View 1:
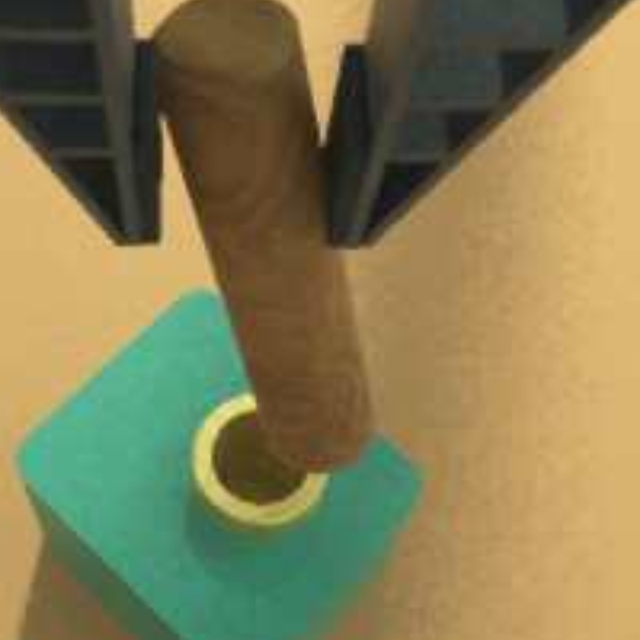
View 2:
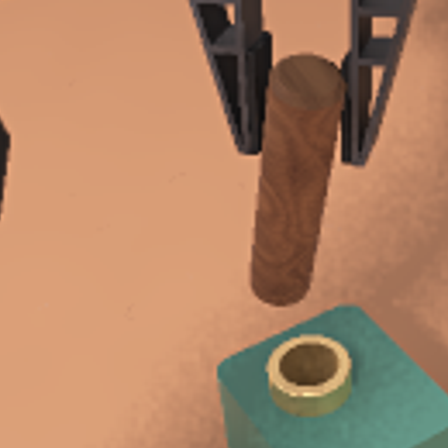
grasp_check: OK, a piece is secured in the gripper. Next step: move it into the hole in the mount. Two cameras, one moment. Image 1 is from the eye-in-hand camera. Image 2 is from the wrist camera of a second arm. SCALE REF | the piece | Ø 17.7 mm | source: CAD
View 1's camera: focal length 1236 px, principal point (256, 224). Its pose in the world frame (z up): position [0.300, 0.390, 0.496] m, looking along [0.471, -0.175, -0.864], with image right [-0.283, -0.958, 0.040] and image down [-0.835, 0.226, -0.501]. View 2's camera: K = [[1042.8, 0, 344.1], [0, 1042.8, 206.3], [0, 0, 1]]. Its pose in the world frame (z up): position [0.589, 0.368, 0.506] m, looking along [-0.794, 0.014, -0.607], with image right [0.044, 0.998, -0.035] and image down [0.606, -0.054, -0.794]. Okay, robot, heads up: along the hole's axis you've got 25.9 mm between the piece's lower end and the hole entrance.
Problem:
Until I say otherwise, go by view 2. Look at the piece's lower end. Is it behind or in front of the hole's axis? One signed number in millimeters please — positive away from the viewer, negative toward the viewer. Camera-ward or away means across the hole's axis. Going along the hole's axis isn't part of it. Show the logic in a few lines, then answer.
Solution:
View 2: tip at (279, 284), hole at (309, 364)
View 1: tip at (322, 432), hole at (260, 456)
Let g be the gap along the axis, d the offset away from view 2's camera, and s the offset to the right in view 2
s ≈ -6.7 mm
In view 2 it looks 23.4 mm out along the axis: 0.7 g + 0.72 d + 0.01 s = 23.4
In view 1 it looks 5.0 mm out along the axis: 0.34 g - 0.84 d - 0.42 s = 5.0
Solving: g = 25.6 mm, d = 7.7 mm
So: 7.7
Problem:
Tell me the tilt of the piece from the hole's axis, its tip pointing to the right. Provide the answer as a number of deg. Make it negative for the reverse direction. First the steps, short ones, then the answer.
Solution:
Tip at (279, 284)
50 mm back along its center line: (294, 173)
If it were straight, that would be at (265, 139)
The difference has a component of 26.6 px to the right
At about 3.93 px/mm, that's 26.6 / 3.93 = 6.8 mm
Its back end leans asin(6.8 / 50) = 8° that way, so its tip points to the left
So: -8
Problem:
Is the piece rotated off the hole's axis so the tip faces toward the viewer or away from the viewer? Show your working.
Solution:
If it were straight, the piece would be seen about 49° from end-on
It's seen about 34° from end-on
Its back end leans 49 - 34 = 15° toward the viewer, so its tip points away from the viewer
So: away
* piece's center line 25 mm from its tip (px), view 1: (299, 341)
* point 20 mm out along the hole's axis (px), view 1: (266, 416)
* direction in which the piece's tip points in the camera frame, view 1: [0.18, 0.66, 0.73]
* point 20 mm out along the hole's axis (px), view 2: (305, 315)
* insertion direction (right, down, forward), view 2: [0.03, 0.79, 0.61]
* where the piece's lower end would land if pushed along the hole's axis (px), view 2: (285, 348)
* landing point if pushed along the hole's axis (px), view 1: (310, 483)
